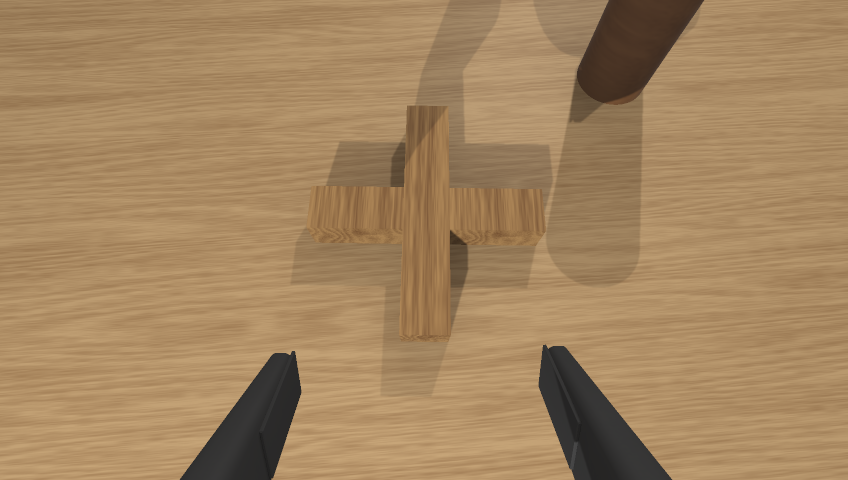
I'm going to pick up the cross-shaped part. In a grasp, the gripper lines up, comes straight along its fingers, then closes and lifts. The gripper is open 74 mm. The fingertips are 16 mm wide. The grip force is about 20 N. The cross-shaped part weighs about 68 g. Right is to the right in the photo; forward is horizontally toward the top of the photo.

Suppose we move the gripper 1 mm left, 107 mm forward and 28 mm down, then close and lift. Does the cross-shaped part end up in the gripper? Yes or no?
No

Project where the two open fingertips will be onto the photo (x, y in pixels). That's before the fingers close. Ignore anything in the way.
[338, 133] and [500, 130]

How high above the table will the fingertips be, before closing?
55 mm
